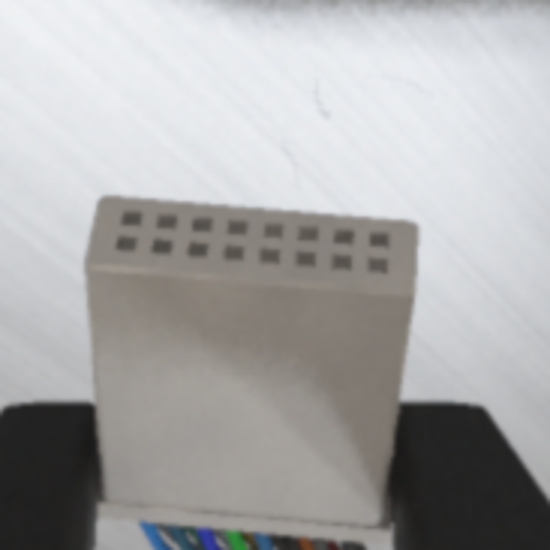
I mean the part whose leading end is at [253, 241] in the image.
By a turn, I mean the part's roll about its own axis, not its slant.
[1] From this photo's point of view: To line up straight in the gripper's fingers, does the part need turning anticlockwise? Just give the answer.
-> Yes
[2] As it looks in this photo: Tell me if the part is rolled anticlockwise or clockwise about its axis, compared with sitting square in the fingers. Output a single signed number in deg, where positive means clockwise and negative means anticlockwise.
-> 6
